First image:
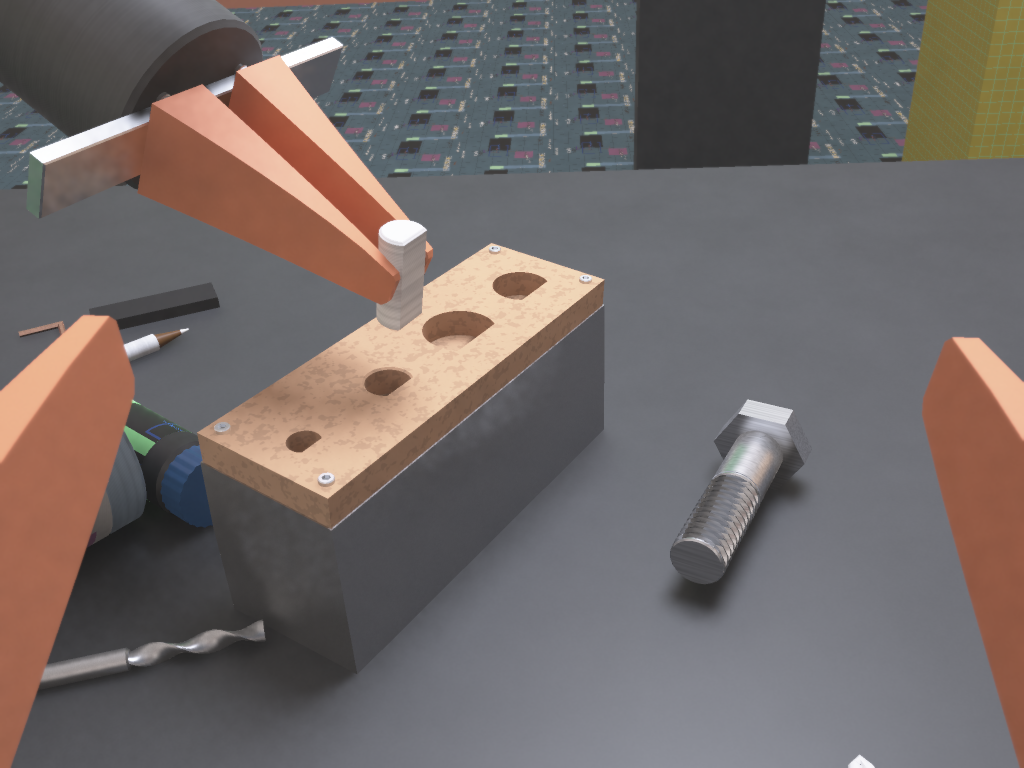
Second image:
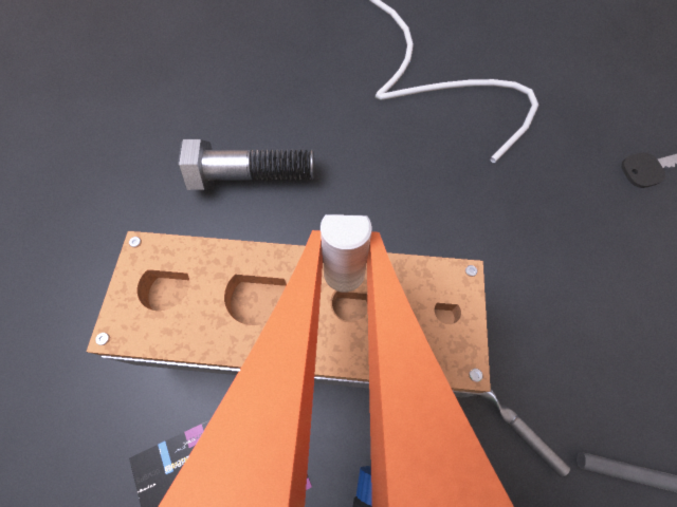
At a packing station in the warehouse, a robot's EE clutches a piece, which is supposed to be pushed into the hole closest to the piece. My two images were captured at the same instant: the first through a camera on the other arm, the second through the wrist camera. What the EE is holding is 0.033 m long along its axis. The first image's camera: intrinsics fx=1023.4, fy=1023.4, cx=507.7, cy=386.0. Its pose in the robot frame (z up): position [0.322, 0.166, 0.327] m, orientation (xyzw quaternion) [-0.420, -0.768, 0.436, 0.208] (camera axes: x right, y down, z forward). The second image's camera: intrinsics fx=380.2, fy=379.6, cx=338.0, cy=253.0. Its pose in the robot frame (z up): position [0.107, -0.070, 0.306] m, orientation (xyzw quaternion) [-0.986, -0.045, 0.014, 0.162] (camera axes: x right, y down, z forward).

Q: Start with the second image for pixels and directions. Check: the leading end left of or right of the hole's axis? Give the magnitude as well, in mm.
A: Left, 3.2 mm

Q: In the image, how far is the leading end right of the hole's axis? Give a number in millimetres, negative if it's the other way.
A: -3.2

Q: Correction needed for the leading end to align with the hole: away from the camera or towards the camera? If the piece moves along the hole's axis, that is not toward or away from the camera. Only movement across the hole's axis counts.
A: Towards

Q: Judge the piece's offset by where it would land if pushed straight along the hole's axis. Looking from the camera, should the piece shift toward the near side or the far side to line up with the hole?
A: Near side

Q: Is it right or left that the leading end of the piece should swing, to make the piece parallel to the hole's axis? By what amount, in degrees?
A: 0 deg

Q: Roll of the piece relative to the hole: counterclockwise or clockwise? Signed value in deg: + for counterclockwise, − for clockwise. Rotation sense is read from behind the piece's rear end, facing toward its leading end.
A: +4

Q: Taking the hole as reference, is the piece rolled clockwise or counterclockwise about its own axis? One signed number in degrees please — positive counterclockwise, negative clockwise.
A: +4

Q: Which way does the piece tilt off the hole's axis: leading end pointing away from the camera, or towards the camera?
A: Towards

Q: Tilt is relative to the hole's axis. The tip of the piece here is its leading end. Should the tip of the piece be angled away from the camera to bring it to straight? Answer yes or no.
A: yes
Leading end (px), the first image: [399, 319]
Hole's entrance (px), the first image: [387, 381]
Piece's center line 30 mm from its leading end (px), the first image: [403, 238]
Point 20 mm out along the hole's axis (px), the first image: [384, 330]
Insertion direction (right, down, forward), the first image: [-0.01, 0.82, 0.57]
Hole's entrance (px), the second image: [350, 302]
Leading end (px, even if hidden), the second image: [344, 274]
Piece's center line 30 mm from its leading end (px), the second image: [346, 230]
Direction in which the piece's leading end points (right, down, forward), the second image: [0.00, 0.49, 0.87]
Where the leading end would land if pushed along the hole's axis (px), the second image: [343, 293]
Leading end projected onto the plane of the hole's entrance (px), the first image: [403, 380]

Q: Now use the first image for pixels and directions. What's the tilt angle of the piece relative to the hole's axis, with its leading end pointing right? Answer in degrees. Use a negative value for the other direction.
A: -5

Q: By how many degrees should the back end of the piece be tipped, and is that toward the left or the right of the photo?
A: 5°, toward the left.
